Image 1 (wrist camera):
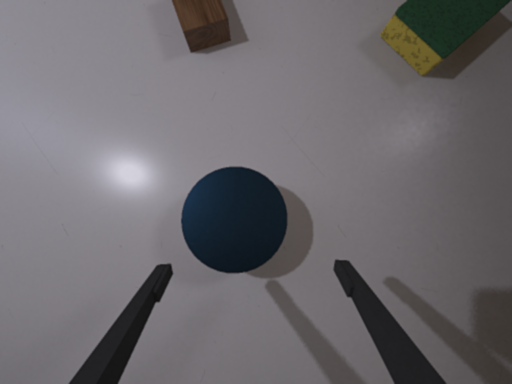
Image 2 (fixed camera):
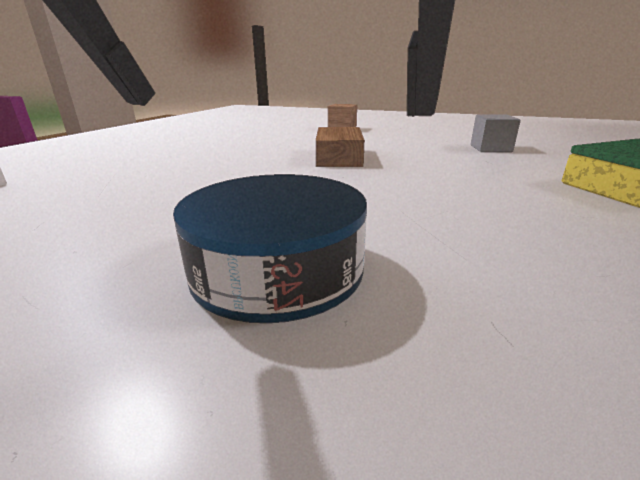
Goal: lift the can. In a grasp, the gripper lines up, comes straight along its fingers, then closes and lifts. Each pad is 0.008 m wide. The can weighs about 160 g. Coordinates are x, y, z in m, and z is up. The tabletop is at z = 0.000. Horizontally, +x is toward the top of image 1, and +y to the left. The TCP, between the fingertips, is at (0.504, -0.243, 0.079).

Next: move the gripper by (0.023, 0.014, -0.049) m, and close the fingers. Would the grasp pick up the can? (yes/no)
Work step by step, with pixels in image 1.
Open fingertips: (179, 225) and (291, 222)
Their height above the table: 0.030 m
Way in: clear.
The fingers overlap it by 0.007 m from their tips.
Width at the pads: 0.083 m
Once gripped, the pads press on it about 5° from head-on.
Weight: about 160 g
Center of mass: (236, 218)
The pads can hold that.
Answer: yes
